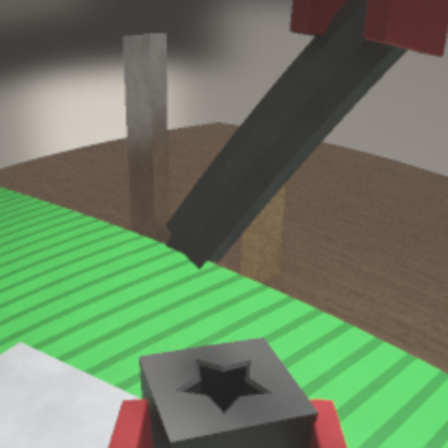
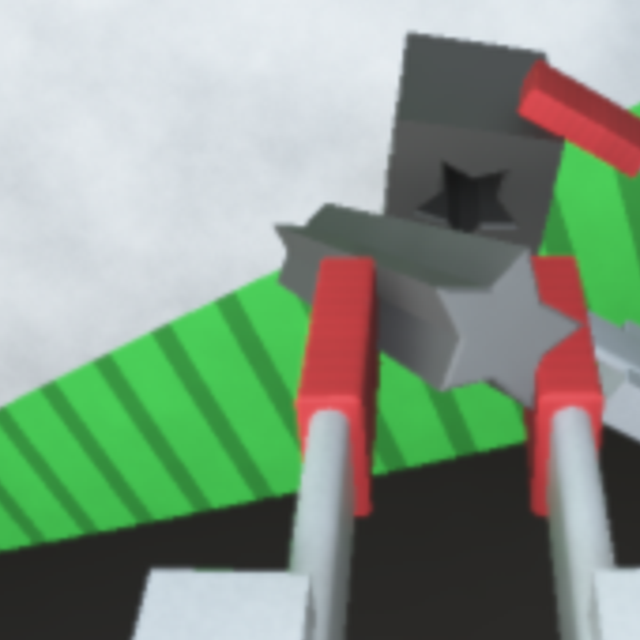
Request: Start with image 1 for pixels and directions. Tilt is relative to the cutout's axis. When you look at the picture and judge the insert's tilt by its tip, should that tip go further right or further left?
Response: The tip should go further right.

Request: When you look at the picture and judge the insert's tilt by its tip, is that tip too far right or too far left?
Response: The tip is too far left.

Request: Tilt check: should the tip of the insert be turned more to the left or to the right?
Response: right

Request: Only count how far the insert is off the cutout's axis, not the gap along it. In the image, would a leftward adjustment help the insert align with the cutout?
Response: No

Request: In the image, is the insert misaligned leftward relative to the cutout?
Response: Yes

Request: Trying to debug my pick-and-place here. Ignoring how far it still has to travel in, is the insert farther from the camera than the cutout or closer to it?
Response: Farther

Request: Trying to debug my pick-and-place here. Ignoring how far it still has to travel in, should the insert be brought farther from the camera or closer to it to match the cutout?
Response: Closer

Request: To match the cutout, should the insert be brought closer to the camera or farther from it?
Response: Closer

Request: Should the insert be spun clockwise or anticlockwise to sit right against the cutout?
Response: clockwise

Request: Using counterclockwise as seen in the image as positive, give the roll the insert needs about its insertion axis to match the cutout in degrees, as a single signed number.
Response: -24

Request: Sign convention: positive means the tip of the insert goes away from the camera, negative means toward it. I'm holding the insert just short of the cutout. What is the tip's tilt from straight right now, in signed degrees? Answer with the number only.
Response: 7
